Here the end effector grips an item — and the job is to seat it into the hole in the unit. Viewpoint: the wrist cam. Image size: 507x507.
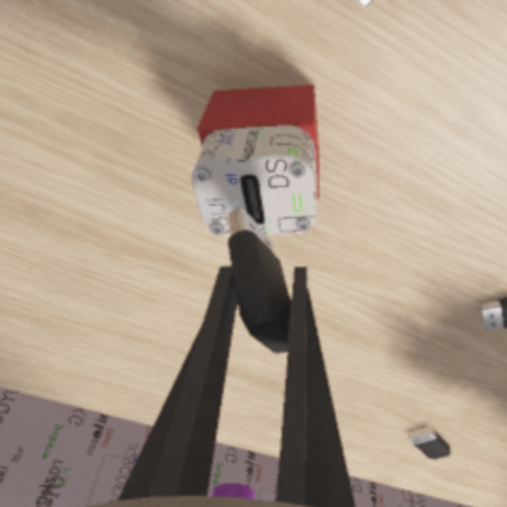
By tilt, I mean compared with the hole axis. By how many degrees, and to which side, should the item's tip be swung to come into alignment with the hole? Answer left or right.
15 degrees, right
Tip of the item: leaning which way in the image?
Left
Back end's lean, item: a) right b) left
a
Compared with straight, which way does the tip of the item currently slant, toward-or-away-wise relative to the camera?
Toward the camera
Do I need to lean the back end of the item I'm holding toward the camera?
Yes.
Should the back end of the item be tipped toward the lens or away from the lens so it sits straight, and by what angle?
Toward the lens, 2°
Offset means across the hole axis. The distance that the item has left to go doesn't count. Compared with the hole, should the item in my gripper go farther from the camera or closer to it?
It should go closer to the camera.
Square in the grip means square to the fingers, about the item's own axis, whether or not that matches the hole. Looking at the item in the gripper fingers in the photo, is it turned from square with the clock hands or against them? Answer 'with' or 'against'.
against
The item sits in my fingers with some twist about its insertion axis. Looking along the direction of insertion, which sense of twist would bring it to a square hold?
Clockwise
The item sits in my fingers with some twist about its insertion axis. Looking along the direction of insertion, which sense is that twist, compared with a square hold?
Counterclockwise
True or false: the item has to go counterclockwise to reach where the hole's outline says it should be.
False.
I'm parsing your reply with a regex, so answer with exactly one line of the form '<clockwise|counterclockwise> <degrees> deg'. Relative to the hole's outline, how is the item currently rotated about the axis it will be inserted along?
counterclockwise 23 deg
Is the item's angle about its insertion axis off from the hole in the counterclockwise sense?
Yes.
